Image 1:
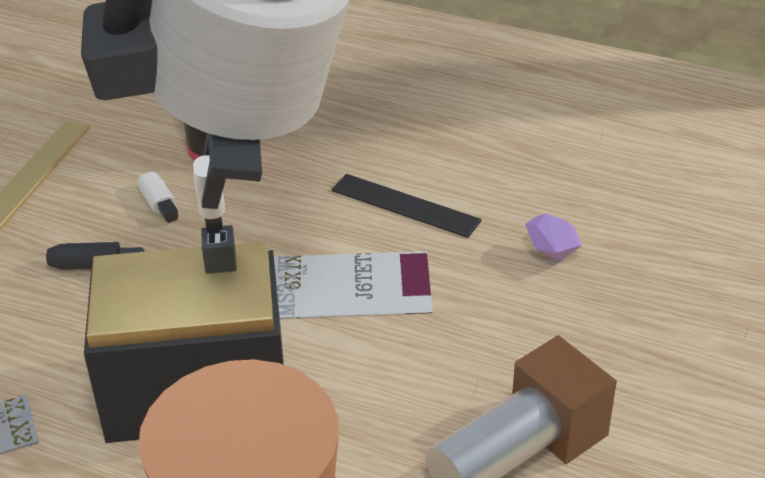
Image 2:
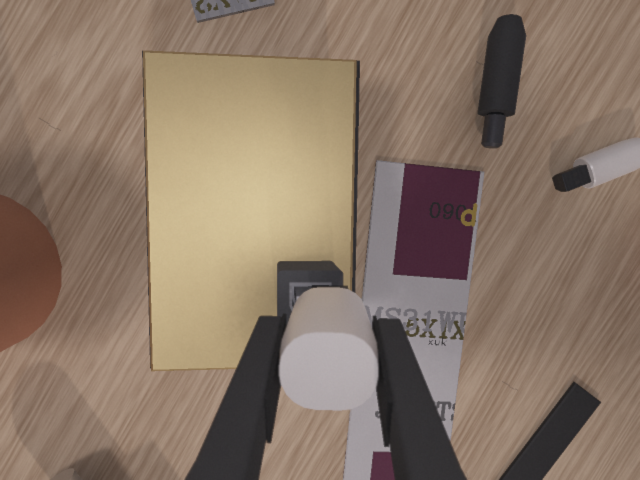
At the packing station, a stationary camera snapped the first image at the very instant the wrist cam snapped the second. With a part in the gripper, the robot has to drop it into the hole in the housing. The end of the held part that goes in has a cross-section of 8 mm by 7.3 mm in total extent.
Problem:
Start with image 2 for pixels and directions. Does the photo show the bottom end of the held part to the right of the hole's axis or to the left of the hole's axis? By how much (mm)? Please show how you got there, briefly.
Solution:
Tip at (329, 301), hole at (310, 301)
Gap along the axis ≈ 3.1 mm
Pushed straight in, it lands at (327, 298)
Its miss has a component of 17.3 px right
Scale that way ≈ 4.32 px/mm
Offset = 17.3 / 4.32 = 4.0 mm
So: 4.0 mm right
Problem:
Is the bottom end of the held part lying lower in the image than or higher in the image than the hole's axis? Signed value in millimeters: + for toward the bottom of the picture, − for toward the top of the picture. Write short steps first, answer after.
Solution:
Tip at (329, 301), hole at (310, 301)
Gap along the axis ≈ 3.1 mm
Pushed straight in, it lands at (327, 298)
Its miss has a component of 3.2 px toward the top of the picture
Scale that way ≈ 4.26 px/mm
Offset = 3.2 / 4.26 = 0.8 mm
So: -0.8
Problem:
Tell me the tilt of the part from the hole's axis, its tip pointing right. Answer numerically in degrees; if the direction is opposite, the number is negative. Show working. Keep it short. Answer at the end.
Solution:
Tip at (329, 301)
30 mm back along its center line: (328, 348)
If it were straight, that would be at (355, 348)
The difference has a component of 26.2 px left
At about 6.47 px/mm, that's 26.2 / 6.47 = 4.0 mm
Its tail end leans asin(4.0 / 30) = 8° that way, so its tip points right
So: 8
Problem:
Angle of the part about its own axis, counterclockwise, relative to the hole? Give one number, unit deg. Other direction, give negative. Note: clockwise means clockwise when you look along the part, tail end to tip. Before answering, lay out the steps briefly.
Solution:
Across its tip, its midline runs from (311, 300) to (347, 301)
Matched to the hole, that would run from (311, 300) to (347, 301)
So it's rolled about 0°
So: 0
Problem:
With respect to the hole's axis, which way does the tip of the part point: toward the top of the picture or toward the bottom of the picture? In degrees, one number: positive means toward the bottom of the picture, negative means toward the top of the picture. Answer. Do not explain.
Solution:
0
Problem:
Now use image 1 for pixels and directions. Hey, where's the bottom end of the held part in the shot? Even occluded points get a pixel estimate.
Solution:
(214, 226)
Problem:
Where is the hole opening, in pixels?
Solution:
(217, 236)
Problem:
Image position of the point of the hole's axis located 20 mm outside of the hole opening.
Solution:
(212, 202)
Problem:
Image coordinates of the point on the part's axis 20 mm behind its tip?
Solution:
(210, 196)
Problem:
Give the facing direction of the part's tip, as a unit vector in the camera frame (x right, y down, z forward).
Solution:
[0.00, 0.67, 0.75]
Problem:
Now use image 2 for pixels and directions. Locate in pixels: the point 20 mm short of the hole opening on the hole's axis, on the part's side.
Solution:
(319, 328)
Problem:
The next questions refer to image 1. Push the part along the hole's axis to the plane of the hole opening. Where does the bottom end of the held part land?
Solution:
(215, 231)
